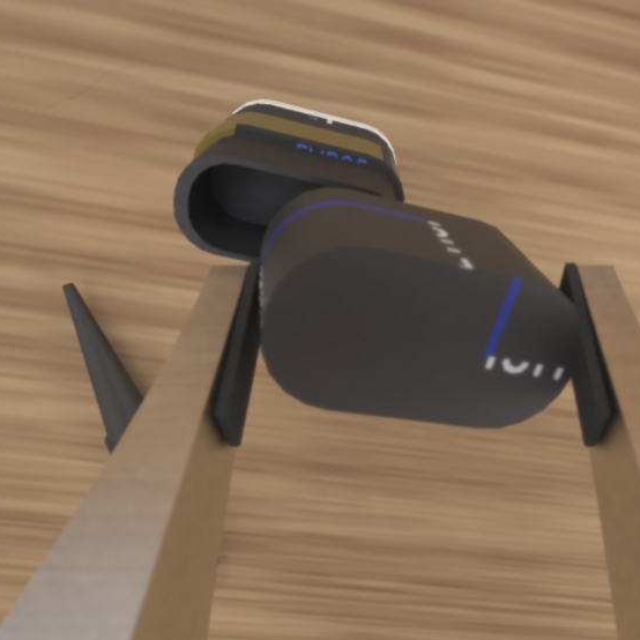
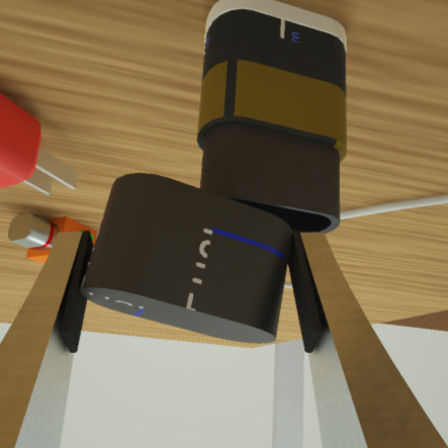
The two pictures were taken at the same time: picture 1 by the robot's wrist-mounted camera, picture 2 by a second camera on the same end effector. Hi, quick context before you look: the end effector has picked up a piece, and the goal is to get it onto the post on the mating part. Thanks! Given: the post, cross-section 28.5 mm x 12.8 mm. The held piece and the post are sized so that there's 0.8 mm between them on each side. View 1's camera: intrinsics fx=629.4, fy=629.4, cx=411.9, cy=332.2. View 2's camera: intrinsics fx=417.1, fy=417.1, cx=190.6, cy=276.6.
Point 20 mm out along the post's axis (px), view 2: (265, 318)
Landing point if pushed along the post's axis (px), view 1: (394, 264)
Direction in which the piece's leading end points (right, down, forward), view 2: [0.21, -0.93, 0.29]
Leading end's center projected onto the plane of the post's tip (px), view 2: (204, 200)

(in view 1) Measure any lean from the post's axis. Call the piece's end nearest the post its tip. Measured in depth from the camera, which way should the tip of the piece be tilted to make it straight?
Away from the camera
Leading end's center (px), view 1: (395, 271)
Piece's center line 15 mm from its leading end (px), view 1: (421, 325)
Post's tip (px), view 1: (290, 222)
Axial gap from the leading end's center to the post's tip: 3 mm
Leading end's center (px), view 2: (203, 214)
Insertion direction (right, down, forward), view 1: [-0.08, -0.44, 0.89]

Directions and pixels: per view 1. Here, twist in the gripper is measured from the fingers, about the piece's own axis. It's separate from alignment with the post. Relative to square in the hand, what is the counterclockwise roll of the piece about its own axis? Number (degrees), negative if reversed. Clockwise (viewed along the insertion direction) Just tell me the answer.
-17
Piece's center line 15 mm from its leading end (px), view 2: (185, 292)
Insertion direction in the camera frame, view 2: [0.08, -0.96, 0.25]
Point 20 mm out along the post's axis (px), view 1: (271, 280)

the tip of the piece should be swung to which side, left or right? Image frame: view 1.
right

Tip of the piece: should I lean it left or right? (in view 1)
Right.

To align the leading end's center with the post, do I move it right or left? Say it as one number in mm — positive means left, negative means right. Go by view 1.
14

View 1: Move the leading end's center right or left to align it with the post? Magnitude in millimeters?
Left, 14 mm
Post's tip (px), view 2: (269, 218)
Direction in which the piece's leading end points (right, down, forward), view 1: [-0.21, -0.47, 0.86]

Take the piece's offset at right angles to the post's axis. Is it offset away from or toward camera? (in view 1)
Away

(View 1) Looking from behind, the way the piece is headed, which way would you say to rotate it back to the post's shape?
Counterclockwise.

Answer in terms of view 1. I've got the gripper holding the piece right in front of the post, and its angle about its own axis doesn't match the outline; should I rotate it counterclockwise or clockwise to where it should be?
Rotate it 2° counterclockwise.

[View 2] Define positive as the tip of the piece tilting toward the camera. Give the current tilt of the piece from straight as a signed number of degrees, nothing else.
-3

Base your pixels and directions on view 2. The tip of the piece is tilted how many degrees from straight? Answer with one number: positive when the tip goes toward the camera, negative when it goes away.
-3°
